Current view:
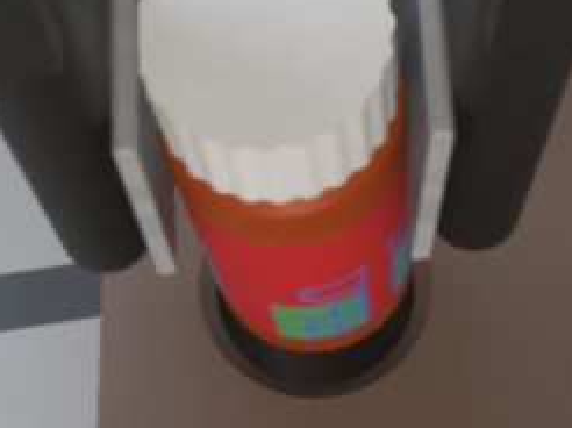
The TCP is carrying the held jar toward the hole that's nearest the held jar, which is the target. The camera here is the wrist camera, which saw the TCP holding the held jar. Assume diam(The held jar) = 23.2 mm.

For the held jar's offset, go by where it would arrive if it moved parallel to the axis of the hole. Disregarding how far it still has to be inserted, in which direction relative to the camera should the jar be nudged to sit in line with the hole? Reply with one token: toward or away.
toward
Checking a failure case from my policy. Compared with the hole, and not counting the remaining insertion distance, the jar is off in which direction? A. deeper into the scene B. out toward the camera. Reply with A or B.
A
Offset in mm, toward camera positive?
-1.3 mm
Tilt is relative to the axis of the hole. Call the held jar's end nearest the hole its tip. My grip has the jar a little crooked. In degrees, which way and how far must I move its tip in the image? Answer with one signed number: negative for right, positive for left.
3°
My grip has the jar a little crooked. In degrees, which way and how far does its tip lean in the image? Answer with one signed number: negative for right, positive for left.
-3°
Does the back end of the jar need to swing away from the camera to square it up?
No
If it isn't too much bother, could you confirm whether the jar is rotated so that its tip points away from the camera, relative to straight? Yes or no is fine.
No
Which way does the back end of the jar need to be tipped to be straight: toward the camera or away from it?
The back end needs to be tipped toward the camera.
